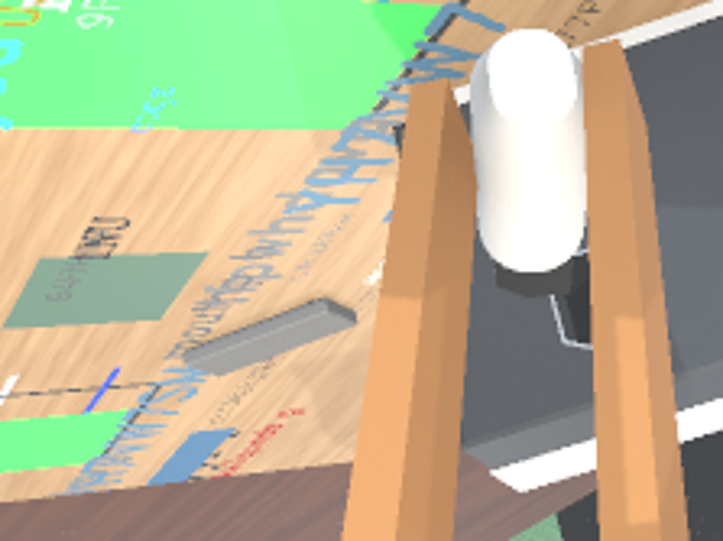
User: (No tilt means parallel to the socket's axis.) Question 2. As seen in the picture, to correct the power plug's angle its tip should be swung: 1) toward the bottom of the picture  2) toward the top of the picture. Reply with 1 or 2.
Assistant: 2
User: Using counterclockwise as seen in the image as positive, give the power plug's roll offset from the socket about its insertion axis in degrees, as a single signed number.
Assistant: -7
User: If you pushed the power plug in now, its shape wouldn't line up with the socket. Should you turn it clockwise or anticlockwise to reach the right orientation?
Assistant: Turn it anticlockwise.
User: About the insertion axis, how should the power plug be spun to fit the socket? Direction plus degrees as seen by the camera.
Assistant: CCW 7°
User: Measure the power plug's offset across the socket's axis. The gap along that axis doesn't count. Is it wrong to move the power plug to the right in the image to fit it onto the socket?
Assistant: No
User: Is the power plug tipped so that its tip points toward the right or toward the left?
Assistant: Its tip points toward the left.
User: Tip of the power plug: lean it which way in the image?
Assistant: Right
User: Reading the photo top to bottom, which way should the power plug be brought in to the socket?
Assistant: Toward the top
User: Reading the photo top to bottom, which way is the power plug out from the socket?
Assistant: Toward the bottom
